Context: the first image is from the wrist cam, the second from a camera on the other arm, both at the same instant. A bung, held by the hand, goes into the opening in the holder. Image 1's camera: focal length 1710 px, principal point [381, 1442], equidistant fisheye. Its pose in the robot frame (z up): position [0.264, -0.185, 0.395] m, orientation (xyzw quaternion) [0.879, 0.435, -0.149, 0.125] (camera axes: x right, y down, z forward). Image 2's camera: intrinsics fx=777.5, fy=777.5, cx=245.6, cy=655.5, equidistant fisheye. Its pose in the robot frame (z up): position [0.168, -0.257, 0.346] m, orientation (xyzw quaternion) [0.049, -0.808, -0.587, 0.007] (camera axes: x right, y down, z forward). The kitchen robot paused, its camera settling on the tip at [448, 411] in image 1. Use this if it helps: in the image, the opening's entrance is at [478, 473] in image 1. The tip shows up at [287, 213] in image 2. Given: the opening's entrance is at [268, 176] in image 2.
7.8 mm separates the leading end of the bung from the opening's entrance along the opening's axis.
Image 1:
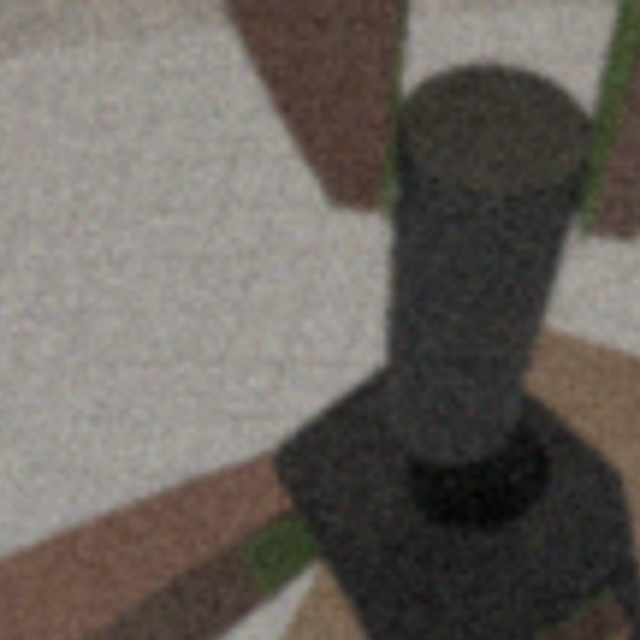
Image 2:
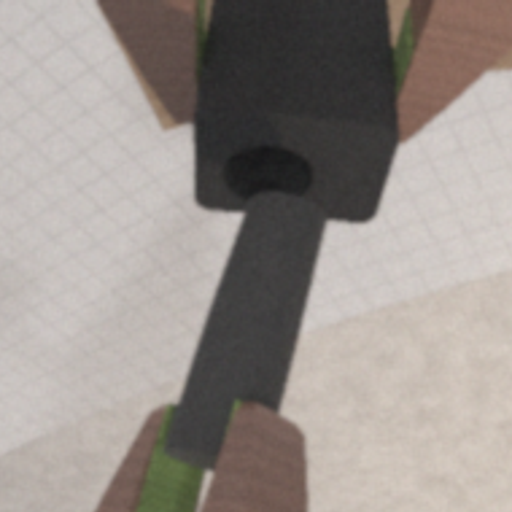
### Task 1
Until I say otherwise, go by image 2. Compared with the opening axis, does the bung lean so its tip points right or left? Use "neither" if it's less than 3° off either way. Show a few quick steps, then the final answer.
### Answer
Tip at [287, 213]
30 mm back along its center line: [239, 371]
If it were straight, that would be at [280, 363]
The difference has a component of 41.1 px left
At about 6.49 px/mm, that's 41.1 / 6.49 = 6.3 mm
Its rear end leans asin(6.3 / 30) = 12° that way, so its tip points right
Answer: Right
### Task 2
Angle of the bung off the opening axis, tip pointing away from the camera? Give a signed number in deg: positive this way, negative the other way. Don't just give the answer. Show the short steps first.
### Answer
If it were straight, the bung would be seen about 50° from end-on
It's seen about 62° from end-on
Its rear end leans 62 - 50 = 12° away from the camera, so its tip points toward the camera
Answer: -12
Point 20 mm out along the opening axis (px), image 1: [441, 367]
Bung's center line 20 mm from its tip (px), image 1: [467, 301]
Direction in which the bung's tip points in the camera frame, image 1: [-0.05, -0.01, 1.00]
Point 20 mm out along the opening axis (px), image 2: [262, 265]
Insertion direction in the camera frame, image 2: [0.06, -0.99, 0.12]
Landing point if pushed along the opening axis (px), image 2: [288, 180]
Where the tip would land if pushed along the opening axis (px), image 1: [462, 451]
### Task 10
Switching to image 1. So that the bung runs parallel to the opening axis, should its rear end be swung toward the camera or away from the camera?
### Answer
Away
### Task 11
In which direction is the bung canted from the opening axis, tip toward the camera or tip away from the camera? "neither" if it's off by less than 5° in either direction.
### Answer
Away
